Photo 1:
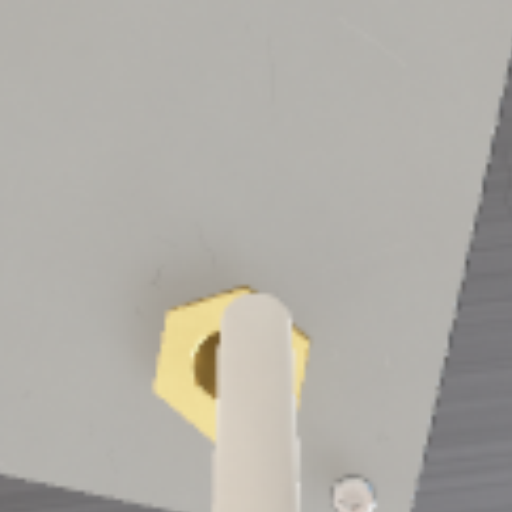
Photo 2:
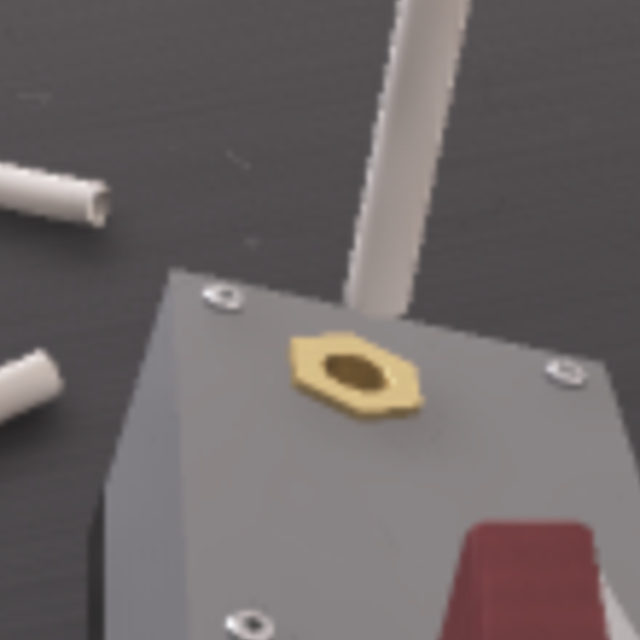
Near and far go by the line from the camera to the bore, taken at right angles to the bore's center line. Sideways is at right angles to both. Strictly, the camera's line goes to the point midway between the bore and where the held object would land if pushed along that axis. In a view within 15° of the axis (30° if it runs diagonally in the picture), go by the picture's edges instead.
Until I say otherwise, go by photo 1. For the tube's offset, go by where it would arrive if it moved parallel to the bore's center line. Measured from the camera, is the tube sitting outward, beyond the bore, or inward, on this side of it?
Inward
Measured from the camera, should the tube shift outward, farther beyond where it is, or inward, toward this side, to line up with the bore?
Outward
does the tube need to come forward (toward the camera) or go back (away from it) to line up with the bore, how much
back, 9 mm
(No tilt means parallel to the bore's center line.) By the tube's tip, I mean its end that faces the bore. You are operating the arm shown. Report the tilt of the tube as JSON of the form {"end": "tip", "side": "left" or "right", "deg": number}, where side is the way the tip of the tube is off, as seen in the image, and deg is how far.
{"end": "tip", "side": "left", "deg": 7}
